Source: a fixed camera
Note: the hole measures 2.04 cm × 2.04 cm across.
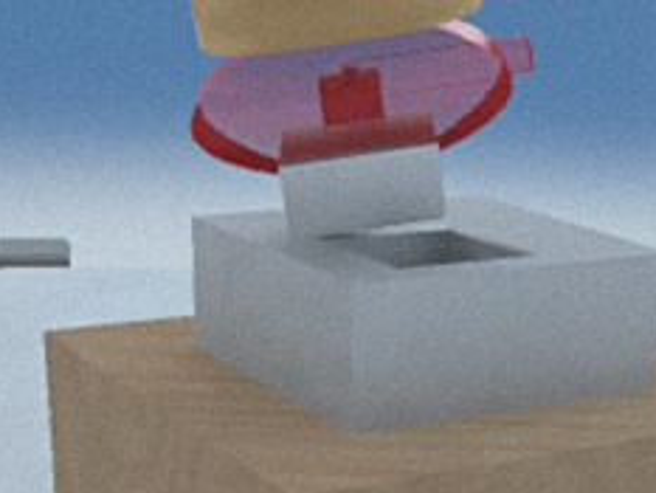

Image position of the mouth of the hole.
(424, 245)
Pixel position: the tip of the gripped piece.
(367, 208)
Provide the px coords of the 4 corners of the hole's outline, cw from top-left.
(317, 236), (447, 225), (534, 254), (397, 268)
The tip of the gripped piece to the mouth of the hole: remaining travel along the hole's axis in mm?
4 mm
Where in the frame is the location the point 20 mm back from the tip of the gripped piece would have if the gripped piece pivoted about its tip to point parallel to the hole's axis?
(371, 41)
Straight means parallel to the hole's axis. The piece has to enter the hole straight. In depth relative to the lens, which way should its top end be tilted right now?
Away from the lens
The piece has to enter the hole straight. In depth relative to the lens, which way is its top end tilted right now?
Toward the lens
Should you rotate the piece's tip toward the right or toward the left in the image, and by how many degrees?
Toward the left, 10°
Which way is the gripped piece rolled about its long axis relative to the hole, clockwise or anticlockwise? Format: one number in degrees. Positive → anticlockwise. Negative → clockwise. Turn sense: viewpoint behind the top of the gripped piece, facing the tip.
-29
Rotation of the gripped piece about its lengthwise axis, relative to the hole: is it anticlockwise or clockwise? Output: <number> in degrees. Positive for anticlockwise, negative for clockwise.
-29
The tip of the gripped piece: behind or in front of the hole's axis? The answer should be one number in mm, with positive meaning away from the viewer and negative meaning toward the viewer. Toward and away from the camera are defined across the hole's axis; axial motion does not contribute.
1
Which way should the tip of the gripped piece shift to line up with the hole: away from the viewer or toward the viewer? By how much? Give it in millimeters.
toward, 1 mm
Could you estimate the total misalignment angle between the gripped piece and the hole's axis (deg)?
11°
